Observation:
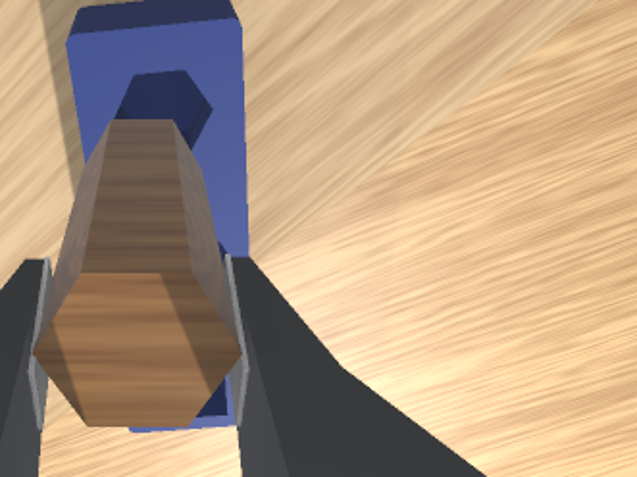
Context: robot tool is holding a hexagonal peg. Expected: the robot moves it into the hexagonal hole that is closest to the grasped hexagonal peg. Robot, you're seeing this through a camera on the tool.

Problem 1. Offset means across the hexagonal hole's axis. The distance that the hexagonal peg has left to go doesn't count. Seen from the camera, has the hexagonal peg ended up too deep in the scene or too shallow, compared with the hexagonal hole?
Too shallow

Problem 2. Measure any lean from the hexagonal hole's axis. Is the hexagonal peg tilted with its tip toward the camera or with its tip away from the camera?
It's tilted 7° with its tip away from the camera.

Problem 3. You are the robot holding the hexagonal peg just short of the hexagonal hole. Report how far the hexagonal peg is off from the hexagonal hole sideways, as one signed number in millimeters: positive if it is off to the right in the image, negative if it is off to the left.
-7.2 mm

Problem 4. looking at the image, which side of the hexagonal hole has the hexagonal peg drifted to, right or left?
left

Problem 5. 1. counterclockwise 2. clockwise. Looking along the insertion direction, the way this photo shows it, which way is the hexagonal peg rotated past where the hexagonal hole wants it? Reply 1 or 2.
2

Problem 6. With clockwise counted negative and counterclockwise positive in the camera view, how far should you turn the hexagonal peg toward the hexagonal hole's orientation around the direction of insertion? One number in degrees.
+6°
